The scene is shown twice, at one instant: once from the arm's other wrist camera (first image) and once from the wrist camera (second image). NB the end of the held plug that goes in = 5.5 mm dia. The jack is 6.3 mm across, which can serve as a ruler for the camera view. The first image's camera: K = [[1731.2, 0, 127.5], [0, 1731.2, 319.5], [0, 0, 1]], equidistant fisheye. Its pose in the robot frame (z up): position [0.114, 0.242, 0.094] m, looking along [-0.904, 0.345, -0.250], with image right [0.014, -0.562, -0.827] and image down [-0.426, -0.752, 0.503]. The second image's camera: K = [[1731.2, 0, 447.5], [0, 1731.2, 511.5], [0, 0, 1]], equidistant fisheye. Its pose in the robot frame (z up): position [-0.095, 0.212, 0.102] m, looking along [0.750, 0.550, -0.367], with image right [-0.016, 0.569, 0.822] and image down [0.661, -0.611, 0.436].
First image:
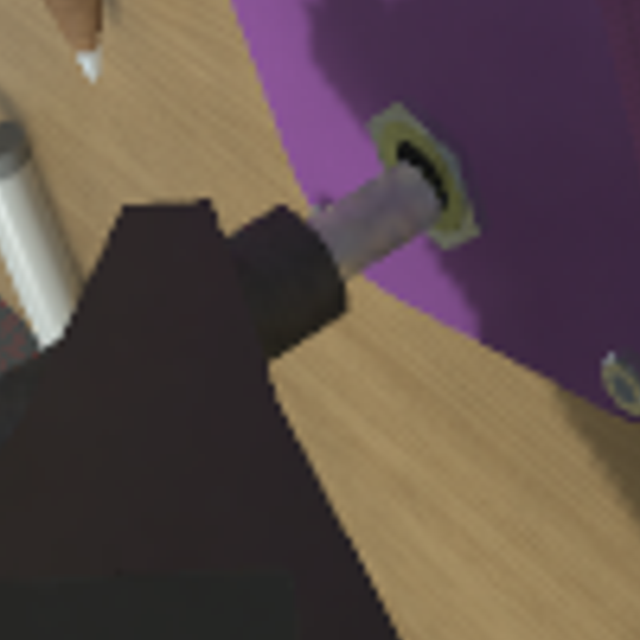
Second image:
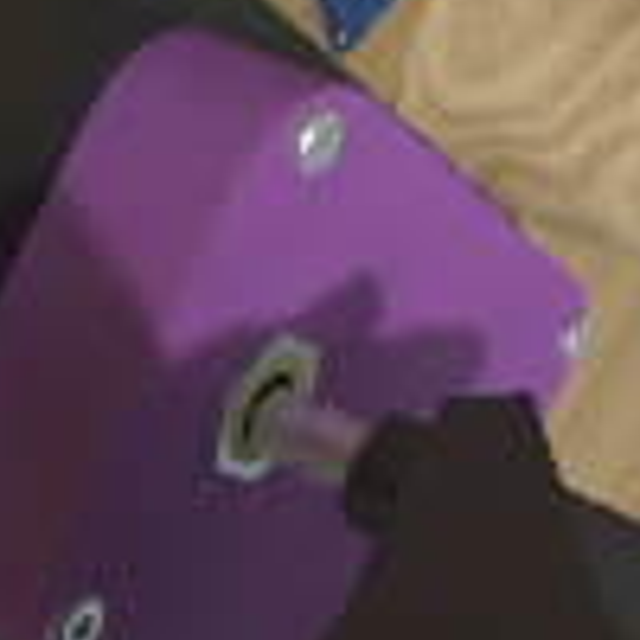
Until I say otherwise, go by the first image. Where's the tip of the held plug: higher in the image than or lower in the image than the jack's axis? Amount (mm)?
Lower, 0.9 mm
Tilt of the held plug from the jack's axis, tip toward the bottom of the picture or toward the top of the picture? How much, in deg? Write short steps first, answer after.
Tip at (426, 188)
10 mm back along its center line: (321, 254)
If it were straight, that would be at (322, 252)
The difference has a component of 0.5 px toward the bottom of the picture
At about 13.51 px/mm, that's 0.5 / 13.51 = 0.0 mm
Its rear end leans asin(0.0 / 10) = 0° that way
Answer: 0°
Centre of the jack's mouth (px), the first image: (421, 177)
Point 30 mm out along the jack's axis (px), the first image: (93, 380)
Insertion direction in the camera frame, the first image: [0.83, -0.50, 0.25]
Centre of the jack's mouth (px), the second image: (268, 408)
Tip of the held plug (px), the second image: (263, 415)
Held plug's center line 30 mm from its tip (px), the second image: (596, 575)
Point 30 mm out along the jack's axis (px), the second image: (596, 581)
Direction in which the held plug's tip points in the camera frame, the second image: [-0.83, -0.40, 0.39]
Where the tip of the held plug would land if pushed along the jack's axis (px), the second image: (261, 414)
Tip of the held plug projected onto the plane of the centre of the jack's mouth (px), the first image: (428, 186)
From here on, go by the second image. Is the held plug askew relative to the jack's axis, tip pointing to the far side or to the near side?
Far side
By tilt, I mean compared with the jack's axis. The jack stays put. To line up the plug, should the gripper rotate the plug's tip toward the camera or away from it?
Rotate the tip 2° toward the camera.
